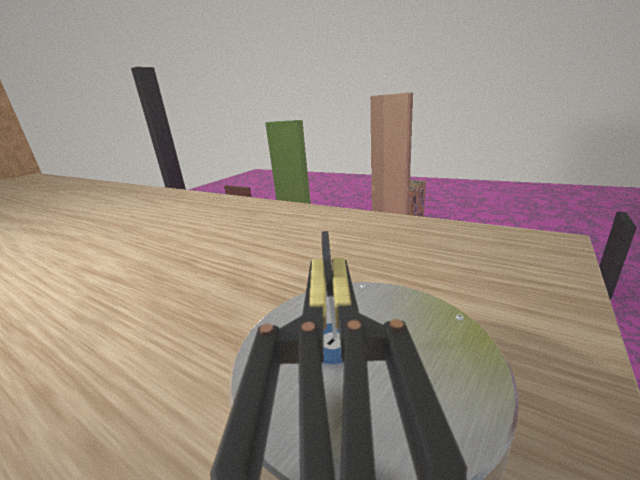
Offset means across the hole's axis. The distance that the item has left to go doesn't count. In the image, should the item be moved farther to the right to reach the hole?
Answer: No
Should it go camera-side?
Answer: No.
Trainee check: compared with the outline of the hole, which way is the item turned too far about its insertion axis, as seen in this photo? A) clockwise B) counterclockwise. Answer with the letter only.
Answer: B
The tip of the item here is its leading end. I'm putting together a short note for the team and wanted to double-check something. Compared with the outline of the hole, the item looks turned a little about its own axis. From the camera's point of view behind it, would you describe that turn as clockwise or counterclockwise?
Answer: Counterclockwise
